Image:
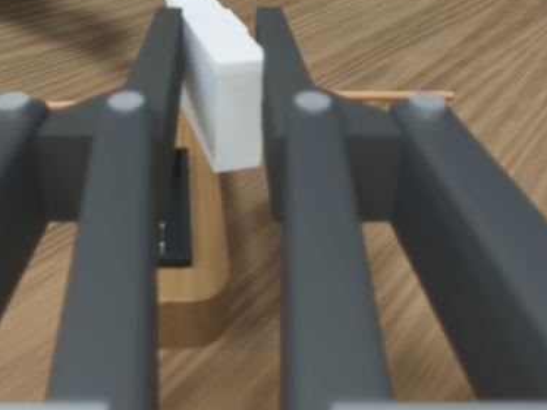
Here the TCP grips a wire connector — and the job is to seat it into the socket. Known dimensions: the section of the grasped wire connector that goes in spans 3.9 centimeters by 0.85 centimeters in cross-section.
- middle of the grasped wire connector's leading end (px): (208, 118)
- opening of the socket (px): (163, 195)
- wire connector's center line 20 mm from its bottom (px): (210, 27)
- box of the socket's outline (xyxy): [139, 150, 183, 254]
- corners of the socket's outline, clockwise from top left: (147, 150), (181, 150), (183, 253), (139, 254)
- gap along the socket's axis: 25.7 mm
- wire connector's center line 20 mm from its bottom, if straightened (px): (210, 27)
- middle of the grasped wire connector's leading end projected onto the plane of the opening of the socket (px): (205, 221)
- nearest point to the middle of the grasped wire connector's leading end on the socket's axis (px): (162, 97)
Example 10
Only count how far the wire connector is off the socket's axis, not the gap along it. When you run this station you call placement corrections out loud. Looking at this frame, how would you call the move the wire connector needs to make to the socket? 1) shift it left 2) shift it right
1
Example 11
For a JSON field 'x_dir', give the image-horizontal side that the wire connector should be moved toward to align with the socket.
left
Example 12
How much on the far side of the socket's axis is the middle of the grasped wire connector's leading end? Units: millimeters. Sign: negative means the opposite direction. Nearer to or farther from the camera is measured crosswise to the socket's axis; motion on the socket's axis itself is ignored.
-9.5
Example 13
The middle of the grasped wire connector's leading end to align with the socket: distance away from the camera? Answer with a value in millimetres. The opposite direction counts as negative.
9.5
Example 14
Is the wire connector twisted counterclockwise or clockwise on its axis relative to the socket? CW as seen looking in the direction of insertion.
counterclockwise
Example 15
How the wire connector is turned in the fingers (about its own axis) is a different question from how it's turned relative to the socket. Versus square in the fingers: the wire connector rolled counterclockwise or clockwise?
counterclockwise
